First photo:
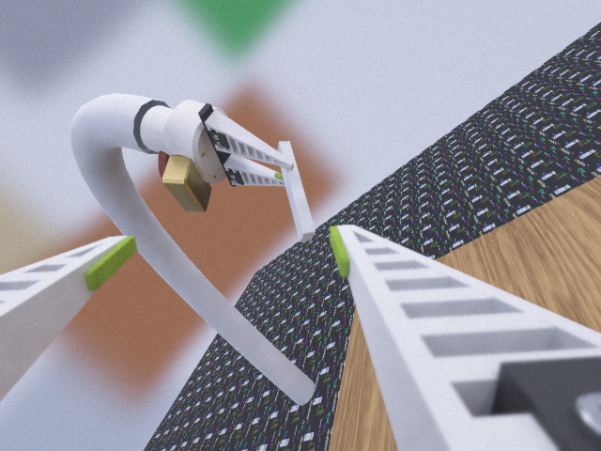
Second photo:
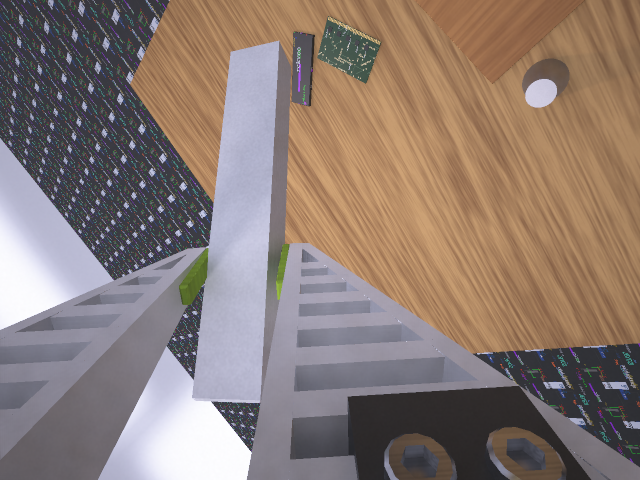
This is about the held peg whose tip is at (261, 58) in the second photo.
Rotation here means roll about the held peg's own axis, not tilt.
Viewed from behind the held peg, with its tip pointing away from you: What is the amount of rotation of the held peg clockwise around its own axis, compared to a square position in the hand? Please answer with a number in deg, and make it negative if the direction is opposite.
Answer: -15
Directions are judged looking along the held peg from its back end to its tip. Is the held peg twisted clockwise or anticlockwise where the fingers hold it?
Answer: anticlockwise
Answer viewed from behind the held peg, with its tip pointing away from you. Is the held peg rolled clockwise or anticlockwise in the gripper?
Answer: anticlockwise
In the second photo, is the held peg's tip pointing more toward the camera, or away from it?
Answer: away
